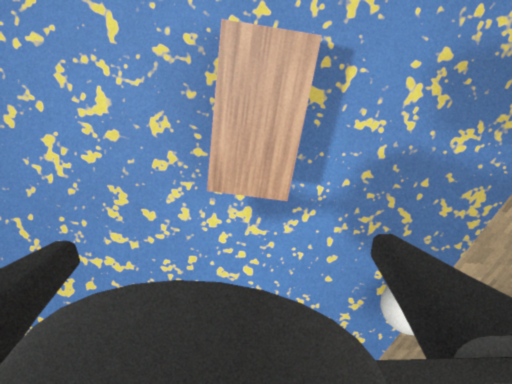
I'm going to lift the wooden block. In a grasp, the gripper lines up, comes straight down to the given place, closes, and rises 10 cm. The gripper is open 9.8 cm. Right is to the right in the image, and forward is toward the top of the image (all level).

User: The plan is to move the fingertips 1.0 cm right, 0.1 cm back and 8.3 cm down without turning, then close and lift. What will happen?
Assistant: It's held firmly, and lifts cleanly.
